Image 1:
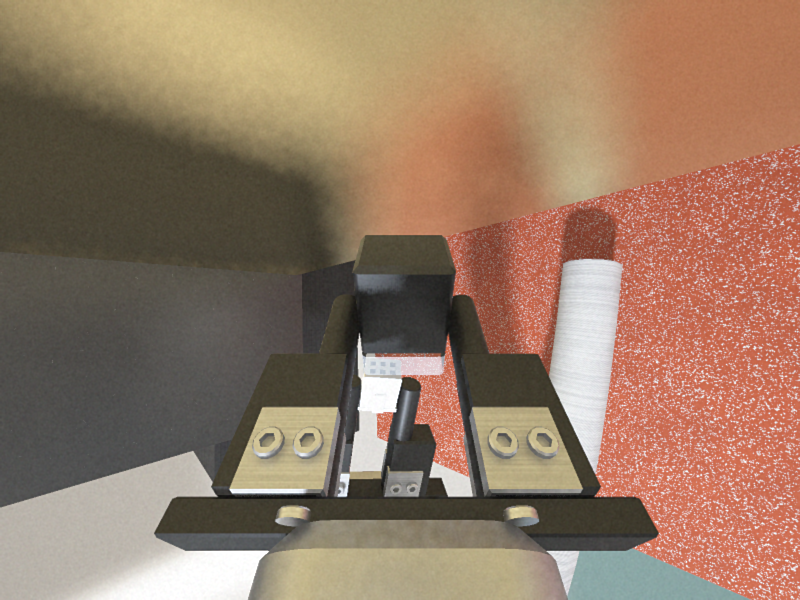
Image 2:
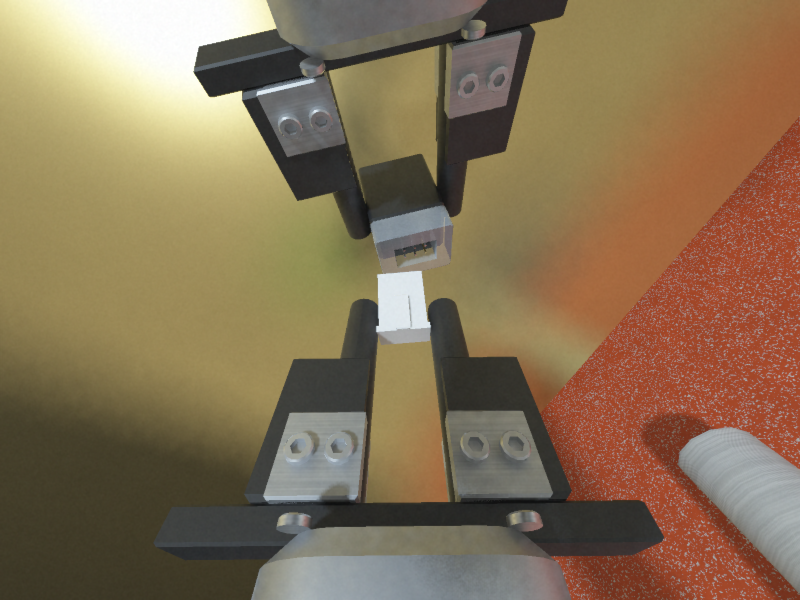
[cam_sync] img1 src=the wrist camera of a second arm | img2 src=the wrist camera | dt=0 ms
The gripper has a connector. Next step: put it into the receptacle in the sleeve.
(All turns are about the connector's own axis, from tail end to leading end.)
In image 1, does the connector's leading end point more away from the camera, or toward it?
toward
